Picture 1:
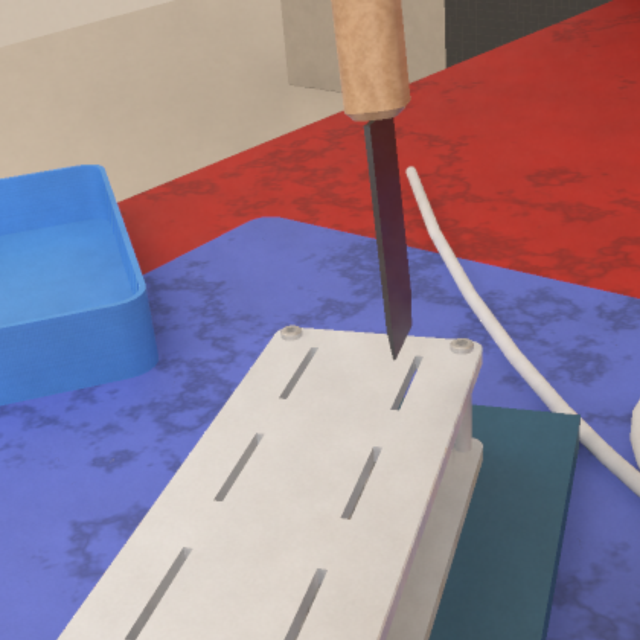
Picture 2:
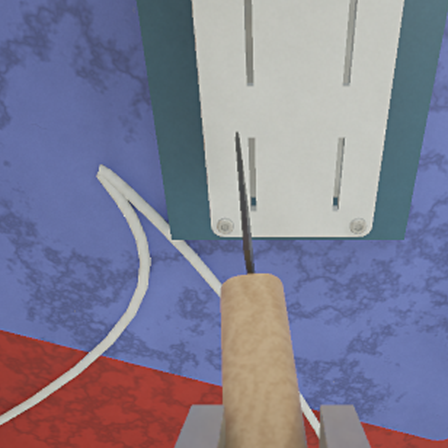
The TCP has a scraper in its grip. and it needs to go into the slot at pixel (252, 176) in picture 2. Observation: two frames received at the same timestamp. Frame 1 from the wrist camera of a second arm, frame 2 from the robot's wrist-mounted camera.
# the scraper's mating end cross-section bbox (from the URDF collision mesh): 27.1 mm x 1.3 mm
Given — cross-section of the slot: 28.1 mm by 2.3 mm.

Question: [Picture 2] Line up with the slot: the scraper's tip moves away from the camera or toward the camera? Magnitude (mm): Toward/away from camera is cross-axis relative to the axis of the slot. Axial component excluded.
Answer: away, 11.9 mm
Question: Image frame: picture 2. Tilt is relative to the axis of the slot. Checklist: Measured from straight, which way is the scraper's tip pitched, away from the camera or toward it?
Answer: The tip is pitched 7° toward the camera.
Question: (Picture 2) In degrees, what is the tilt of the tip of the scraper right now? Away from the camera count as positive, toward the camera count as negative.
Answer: -7°
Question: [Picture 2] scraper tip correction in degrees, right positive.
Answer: 6
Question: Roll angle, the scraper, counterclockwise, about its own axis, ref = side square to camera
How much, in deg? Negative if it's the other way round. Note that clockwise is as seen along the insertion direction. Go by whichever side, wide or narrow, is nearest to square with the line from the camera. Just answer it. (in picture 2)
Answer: 2
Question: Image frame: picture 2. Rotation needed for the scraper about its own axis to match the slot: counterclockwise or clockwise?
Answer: clockwise
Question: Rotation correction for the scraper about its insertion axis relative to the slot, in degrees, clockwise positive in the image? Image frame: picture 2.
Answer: +4
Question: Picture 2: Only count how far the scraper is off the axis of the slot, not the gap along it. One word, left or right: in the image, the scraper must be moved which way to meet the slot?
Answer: right
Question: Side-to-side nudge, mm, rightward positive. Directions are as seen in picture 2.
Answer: 3.9 mm
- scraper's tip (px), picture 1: (402, 342)
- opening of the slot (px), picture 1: (407, 381)
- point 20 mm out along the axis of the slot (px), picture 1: (404, 314)
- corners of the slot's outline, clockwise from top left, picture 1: (415, 355), (423, 356), (399, 410), (390, 409)
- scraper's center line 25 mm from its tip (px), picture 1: (392, 243)
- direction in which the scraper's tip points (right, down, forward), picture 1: [0.14, 0.93, 0.35]
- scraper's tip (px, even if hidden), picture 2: (241, 165)
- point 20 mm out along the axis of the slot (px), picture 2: (250, 203)
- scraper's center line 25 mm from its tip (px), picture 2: (245, 215)
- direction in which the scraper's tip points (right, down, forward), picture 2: [-0.09, -0.69, 0.72]
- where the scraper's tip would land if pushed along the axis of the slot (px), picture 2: (244, 142)
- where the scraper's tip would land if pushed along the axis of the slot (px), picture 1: (405, 407)
